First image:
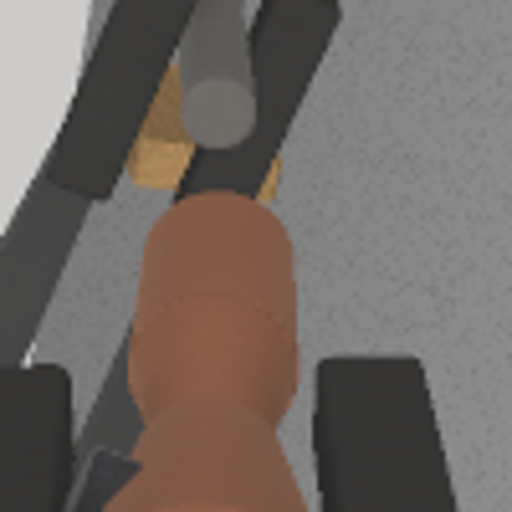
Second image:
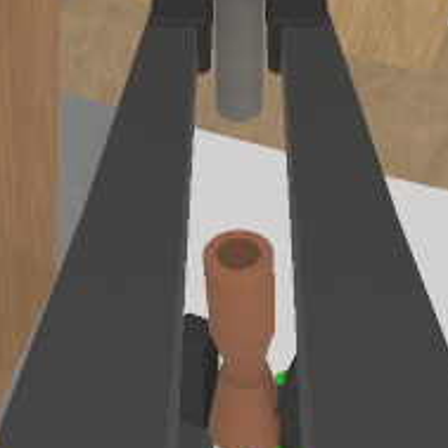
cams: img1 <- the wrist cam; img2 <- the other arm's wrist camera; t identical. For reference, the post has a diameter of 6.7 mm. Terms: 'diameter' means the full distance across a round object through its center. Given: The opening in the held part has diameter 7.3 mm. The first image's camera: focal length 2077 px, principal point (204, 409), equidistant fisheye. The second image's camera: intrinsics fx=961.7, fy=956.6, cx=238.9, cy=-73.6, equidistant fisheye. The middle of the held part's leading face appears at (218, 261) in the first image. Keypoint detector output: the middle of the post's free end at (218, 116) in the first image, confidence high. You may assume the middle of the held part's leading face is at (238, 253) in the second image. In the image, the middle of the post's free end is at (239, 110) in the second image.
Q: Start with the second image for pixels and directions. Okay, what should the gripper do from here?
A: Swing the held part's tail end 2 degrees left, pivoting on its leading end. Move the held part 2.2 mm to the far side. Then guide it straight on.

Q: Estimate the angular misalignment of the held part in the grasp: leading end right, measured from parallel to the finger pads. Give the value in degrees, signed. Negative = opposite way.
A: -2
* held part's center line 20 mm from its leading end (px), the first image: (213, 373)
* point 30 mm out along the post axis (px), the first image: (227, 241)
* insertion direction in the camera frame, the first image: [-0.02, -0.45, 0.90]
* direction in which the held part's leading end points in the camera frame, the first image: [0.02, -0.44, 0.90]
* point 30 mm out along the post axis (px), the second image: (239, 248)
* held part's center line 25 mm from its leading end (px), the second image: (243, 344)
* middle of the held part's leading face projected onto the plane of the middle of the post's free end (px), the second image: (237, 119)
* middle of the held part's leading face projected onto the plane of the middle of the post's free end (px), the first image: (211, 138)

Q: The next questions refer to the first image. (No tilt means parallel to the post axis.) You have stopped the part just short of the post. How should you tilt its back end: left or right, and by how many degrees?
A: Right, 2°

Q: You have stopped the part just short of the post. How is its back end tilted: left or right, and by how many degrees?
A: Left, 2°
